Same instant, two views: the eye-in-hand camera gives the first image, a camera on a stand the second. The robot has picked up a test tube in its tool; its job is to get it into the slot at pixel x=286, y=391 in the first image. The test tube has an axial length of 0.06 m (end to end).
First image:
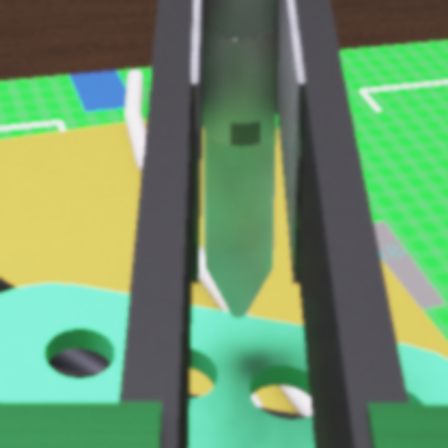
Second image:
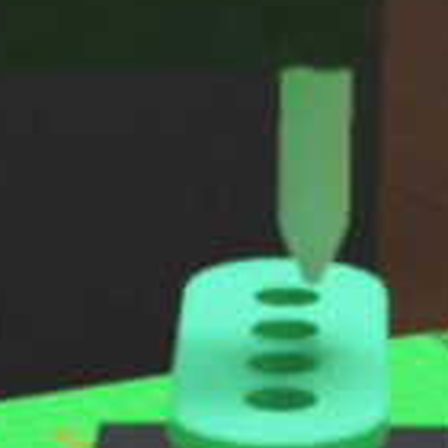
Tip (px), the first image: (238, 312)
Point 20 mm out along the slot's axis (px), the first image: (303, 270)
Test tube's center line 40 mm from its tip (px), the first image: (240, 49)
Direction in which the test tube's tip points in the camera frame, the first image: [0.01, 0.92, 0.39]
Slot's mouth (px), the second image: (282, 363)
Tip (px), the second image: (312, 283)
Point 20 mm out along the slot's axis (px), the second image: (287, 218)
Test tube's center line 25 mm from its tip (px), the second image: (315, 100)
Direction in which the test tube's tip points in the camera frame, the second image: [-0.03, 1.00, 0.09]
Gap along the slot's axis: 8.6 mm
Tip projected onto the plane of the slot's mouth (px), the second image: (310, 344)
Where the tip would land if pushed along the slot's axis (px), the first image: (232, 362)
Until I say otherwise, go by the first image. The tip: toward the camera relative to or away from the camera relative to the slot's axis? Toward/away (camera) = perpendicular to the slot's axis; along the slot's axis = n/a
Away
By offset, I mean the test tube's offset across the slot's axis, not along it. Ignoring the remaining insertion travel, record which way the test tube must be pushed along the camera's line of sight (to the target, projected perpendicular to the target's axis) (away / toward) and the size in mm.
Toward, 3.8 mm
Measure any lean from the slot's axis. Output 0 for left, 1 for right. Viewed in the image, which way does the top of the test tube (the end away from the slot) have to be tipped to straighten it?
1
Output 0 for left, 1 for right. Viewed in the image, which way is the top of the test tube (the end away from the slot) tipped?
0
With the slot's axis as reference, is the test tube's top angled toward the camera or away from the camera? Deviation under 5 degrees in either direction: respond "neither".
neither
